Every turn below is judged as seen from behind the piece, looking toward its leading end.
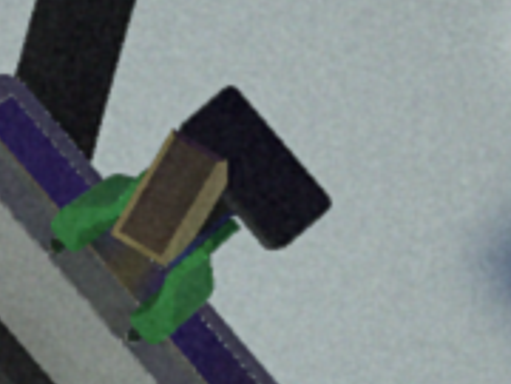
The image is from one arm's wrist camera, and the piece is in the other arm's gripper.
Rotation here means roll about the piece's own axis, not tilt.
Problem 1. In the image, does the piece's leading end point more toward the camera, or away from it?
Toward
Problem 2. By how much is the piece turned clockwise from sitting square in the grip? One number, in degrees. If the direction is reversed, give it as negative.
18.5
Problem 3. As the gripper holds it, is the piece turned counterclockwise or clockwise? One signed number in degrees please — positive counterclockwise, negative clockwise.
-18.5
